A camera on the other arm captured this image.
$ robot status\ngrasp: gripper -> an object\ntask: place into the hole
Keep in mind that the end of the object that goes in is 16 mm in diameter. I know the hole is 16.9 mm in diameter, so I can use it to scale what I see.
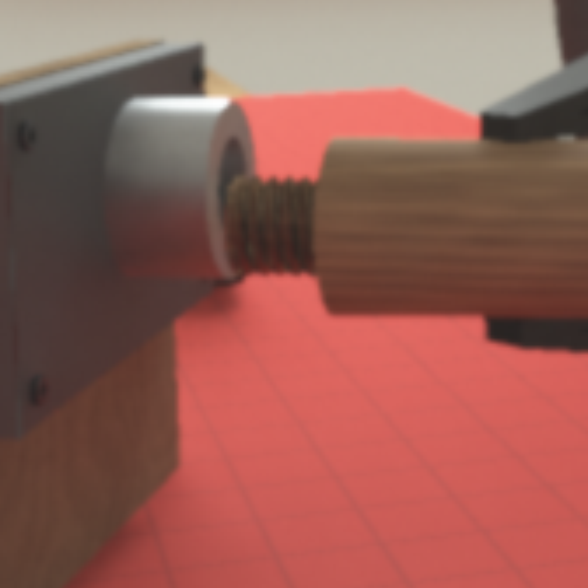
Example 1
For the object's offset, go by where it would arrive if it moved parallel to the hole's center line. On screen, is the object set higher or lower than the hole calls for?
lower
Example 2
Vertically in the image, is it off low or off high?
Low
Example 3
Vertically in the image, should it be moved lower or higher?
Higher
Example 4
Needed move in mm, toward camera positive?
-12.4 mm
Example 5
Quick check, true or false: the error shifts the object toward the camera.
True
